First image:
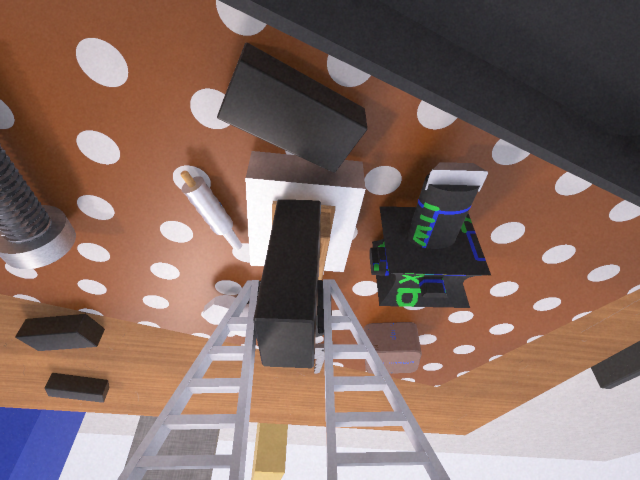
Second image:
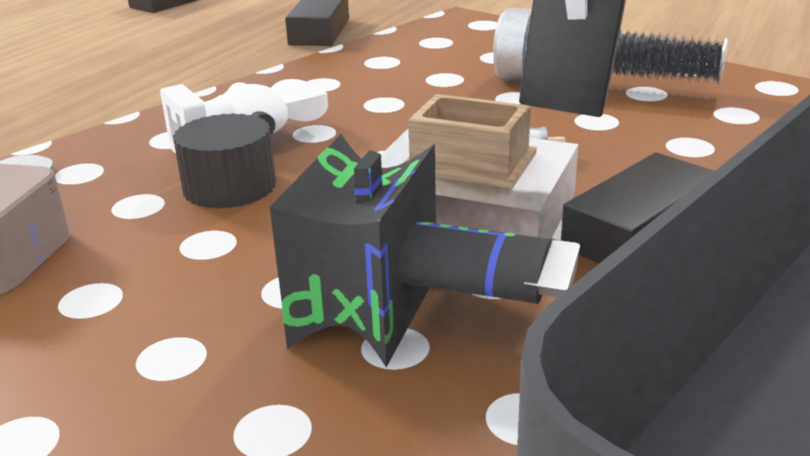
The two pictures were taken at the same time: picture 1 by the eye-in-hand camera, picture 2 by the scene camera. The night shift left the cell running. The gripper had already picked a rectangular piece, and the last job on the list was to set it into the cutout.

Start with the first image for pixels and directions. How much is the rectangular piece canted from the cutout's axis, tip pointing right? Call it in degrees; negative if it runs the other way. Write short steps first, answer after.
Tip at (299, 225)
30 mm back along its center line: (292, 290)
If it were straight, that would be at (295, 296)
The difference has a component of 3.5 px left
At about 3.32 px/mm, that's 3.5 / 3.32 = 1.1 mm
Its tail end leans asin(1.1 / 30) = 2° that way, so its tip points right
So: +2
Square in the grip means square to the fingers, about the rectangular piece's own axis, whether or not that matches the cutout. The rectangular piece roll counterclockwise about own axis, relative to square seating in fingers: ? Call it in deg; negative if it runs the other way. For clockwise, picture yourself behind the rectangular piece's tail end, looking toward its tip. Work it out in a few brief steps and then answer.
Across its tip, its midline runs from (280, 224) to (319, 225)
Square in the fingers, that would run from (280, 224) to (319, 225)
So it's rolled about 0°
So: 0
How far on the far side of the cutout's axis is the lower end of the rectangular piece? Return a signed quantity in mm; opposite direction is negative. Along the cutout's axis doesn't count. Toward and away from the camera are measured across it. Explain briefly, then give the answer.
The first image: tip at (299, 225), cutout at (299, 260)
The second image: tip at (562, 102), cutout at (470, 111)
Let g be the gap along the axis, d the offset away from the first image's camera, and s the offset to the right in the first image
s ≈ -0.7 mm
In the first image it looks -12.5 mm out along the axis: 0.79 g + 0.62 d = -12.5
In the second image it looks 26.2 mm across the axis (right is positive): -0.96 d - 0.29 s = 26.2
Solving: g = 5.4 mm, d = -27.1 mm
So: -27.1
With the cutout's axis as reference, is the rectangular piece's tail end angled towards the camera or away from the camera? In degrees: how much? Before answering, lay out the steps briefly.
If it were straight, the rectangular piece would be seen about 46° from end-on
It's seen about 41° from end-on
Its tail end leans 46 - 41 = 5° towards the camera, so its tip points away from the camera
So: 5 degrees towards
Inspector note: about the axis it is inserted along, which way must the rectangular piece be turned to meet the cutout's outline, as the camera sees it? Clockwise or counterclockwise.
clockwise
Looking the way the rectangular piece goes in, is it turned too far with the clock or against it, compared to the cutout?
Against it
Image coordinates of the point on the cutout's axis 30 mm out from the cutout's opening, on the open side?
(295, 323)
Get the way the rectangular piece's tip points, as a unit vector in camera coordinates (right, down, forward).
[0.04, -0.68, 0.73]
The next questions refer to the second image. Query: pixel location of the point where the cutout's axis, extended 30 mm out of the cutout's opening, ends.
(471, 11)
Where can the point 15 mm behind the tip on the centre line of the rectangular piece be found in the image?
(571, 51)
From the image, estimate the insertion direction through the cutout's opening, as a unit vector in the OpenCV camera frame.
[0.03, 0.87, 0.49]
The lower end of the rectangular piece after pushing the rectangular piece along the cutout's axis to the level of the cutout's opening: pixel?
(561, 121)
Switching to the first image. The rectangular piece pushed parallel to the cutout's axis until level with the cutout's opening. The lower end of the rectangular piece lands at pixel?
(300, 214)
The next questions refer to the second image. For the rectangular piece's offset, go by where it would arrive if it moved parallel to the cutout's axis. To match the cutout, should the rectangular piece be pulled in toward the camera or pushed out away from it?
Pushed out
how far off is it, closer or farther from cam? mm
closer, 5.9 mm
